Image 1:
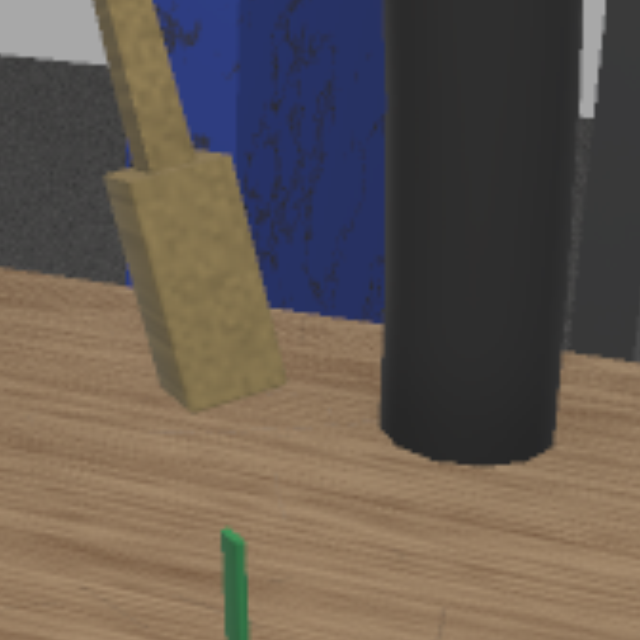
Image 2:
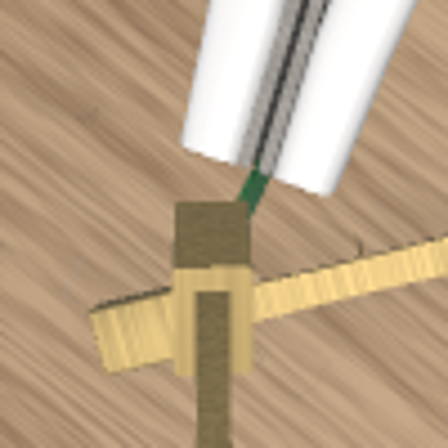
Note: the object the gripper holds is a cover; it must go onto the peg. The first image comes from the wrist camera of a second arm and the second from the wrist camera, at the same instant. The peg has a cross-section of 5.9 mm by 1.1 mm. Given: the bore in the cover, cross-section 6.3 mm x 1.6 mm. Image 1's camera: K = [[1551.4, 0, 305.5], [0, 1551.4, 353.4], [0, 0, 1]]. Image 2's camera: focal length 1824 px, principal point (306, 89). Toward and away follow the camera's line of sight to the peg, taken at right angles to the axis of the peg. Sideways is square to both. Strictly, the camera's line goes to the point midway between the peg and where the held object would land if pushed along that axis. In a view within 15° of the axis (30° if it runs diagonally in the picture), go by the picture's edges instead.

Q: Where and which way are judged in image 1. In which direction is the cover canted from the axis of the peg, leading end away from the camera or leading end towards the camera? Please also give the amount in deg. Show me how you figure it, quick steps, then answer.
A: If it were straight, the cover would be seen about 79° from end-on
It's seen about 77° from end-on
Its back end leans 79 - 77 = 2° towards the camera, so its leading end points away from the camera
Answer: away, 2°
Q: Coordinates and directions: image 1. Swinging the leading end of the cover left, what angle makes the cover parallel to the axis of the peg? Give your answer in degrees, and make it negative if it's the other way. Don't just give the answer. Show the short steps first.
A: Leading end at (222, 386)
30 mm back along its center line: (141, 78)
If it were straight, that would be at (208, 68)
The difference has a component of 66.2 px left
At about 10.88 px/mm, that's 66.2 / 10.88 = 6.1 mm
Its back end leans asin(6.1 / 30) = 12° that way, so its leading end points right
Answer: 12
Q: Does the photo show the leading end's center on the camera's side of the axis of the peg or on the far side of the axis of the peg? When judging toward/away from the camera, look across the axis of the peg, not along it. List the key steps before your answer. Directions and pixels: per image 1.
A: Image 1: leading end at (222, 386), peg at (232, 535)
Image 2: leading end at (212, 250), peg at (222, 251)
Let g be the gap along the axis, d the offset away from image 1's camera, and s the offset to the right in image 1
s ≈ -0.4 mm
In image 1 it looks 14.3 mm out along the axis: 0.96 g + 0.28 d = 14.3
In image 2 it looks 0.4 mm out along the axis: 0.44 g + 0.88 d + 0.18 s = 0.4
Solving: g = 17.3 mm, d = -8.1 mm
Answer: camera's side
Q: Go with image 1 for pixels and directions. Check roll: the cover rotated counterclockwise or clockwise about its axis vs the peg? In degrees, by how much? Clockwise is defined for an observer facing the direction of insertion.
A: clockwise, 3°
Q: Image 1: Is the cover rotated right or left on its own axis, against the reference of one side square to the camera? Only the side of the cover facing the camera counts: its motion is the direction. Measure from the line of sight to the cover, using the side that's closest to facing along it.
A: right
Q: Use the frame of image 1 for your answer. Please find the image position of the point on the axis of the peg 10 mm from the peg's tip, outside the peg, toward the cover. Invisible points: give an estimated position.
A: (228, 441)
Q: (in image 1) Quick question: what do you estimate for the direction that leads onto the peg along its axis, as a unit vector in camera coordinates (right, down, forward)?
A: [0.03, 0.98, 0.17]
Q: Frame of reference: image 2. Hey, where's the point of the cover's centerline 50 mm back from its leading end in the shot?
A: (213, 437)
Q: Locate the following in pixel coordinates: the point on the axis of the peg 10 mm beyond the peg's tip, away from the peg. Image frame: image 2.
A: (207, 279)
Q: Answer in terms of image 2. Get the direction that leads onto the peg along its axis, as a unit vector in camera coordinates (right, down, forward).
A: [0.16, -0.31, 0.94]
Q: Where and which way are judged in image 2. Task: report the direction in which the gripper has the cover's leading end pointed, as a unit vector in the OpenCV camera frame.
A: [-0.05, -0.32, 0.95]
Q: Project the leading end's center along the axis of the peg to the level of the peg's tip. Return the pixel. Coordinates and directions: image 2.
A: (237, 202)
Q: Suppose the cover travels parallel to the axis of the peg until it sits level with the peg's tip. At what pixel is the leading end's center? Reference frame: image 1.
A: (230, 559)
